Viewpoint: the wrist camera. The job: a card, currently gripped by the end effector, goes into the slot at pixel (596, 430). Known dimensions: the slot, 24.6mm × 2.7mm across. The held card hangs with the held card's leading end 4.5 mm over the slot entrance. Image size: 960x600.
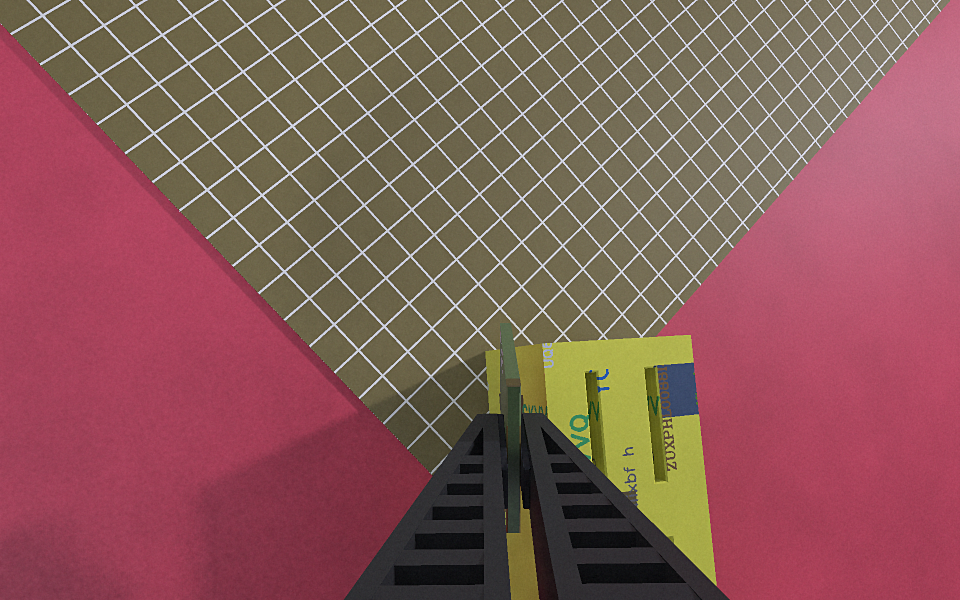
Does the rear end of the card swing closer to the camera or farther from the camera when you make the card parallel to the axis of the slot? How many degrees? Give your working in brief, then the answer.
Leading end at [505, 381]
30 mm back along its center line: [513, 455]
If it were straight, that would be at [573, 381]
The difference has a component of 44.8 px closer to the camera
At about 6.13 px/mm, that's 44.8 / 6.13 = 7.3 mm
Its rear end leans asin(7.3 / 30) = 14° that way, so its leading end points farther from the camera
So: 14° farther
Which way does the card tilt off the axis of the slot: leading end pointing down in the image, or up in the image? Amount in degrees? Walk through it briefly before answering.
Leading end at [505, 381]
30 mm back along its center line: [513, 455]
If it were straight, that would be at [573, 381]
The difference has a component of 79.9 px down in the image
At about 6.75 px/mm, that's 79.9 / 6.75 = 11.8 mm
Its rear end leans asin(11.8 / 30) = 23° that way, so its leading end points up in the image
So: 23° up
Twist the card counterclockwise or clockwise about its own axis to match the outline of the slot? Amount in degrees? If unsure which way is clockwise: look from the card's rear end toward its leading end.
0°
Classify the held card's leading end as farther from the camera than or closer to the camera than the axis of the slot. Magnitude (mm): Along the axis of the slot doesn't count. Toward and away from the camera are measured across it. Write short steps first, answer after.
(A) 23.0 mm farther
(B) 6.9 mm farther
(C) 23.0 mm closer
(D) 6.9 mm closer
Leading end at [505, 381], slot at [596, 430]
Gap along the axis ≈ 4.5 mm
Pushed straight in, it lands at [497, 381]
Its miss has a component of 102.0 px closer to the camera
Scale that way ≈ 4.44 px/mm
Offset = 102.0 / 4.44 = 23.0 mm
So: C
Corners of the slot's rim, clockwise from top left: [585, 372], [596, 372], [607, 489], [595, 491]
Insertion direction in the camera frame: [-0.30, 0.12, 0.95]
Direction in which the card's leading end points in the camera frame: [0.00, -0.25, 0.97]
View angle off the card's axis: 22°
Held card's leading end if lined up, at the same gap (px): [606, 432]
